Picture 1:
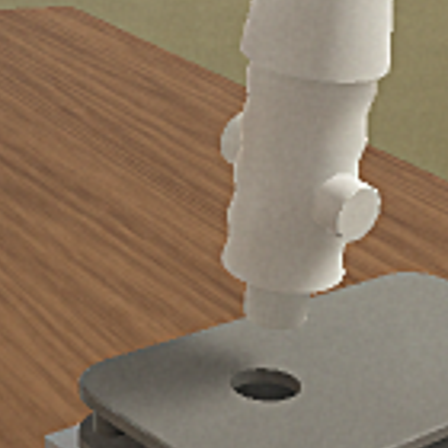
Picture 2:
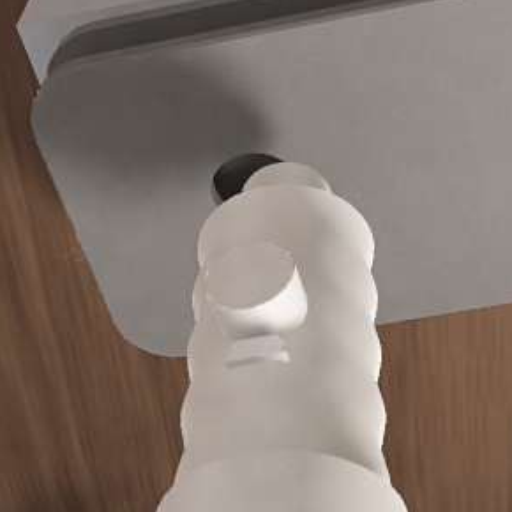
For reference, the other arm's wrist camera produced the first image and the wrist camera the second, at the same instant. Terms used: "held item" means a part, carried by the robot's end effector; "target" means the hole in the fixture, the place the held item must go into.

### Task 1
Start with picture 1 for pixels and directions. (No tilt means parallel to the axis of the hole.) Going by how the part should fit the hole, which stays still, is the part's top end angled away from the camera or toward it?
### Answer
The top end is angled 4 degrees toward the camera.
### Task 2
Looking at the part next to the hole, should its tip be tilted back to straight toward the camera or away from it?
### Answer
Its tip should be tilted back toward the camera.
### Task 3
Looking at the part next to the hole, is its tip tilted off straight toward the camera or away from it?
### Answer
Its tip is tilted off away from the camera.
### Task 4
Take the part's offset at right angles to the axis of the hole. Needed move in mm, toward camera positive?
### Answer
6.5 mm
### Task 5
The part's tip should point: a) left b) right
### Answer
b
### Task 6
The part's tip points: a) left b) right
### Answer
a
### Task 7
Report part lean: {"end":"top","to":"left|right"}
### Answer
{"end":"top","to":"right"}
